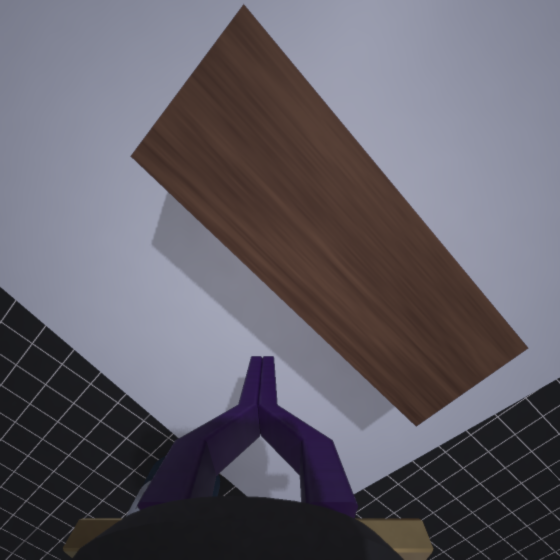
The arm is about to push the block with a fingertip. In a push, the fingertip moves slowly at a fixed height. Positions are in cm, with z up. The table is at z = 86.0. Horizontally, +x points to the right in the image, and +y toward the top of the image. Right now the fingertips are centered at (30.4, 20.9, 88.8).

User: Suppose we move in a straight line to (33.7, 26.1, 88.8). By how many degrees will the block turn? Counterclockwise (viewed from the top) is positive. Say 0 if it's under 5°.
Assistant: 0

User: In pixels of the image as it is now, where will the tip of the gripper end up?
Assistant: (337, 269)

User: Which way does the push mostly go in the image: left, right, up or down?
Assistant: up

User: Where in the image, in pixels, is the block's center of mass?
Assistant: (338, 255)

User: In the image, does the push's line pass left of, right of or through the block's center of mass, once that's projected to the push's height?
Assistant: Through it
